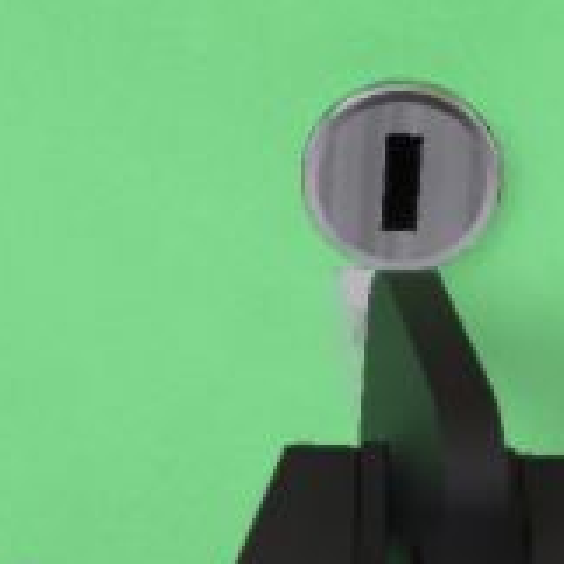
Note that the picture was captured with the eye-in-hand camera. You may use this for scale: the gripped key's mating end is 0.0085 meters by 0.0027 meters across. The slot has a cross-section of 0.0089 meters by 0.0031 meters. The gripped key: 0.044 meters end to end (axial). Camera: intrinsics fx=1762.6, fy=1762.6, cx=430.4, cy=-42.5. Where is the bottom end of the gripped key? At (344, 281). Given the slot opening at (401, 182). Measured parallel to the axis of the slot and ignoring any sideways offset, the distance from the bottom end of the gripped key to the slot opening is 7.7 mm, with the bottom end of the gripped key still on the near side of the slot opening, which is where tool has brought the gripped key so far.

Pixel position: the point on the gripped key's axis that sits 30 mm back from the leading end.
(419, 494)
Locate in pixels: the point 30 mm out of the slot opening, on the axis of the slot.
(402, 348)
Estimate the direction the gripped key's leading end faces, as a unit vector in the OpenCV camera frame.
[-0.21, -0.29, 0.93]
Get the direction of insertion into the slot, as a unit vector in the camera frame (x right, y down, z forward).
[-0.02, -0.25, 0.97]
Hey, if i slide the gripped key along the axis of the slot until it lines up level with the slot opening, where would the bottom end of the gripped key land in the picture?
(347, 242)
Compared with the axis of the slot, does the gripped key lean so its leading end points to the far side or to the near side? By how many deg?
near side, 2°
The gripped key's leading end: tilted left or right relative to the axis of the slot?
left
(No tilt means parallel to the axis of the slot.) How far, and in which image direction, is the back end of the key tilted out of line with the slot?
11° to the right
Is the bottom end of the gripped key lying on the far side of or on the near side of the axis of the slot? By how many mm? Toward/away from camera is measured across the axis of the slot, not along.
far side, 6 mm
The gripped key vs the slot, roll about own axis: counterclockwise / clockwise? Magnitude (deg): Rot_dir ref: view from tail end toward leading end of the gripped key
0°
